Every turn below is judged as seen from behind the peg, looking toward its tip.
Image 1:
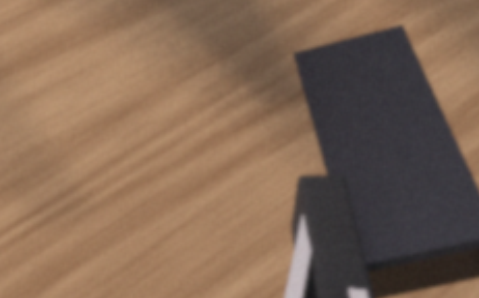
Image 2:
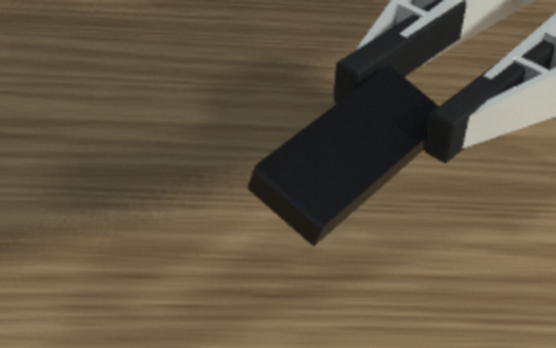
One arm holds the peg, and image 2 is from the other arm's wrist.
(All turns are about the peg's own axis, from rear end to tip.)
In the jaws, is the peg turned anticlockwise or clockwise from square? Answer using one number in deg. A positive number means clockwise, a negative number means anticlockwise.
-17
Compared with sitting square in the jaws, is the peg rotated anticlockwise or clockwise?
Anticlockwise
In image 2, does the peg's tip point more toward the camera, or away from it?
Toward
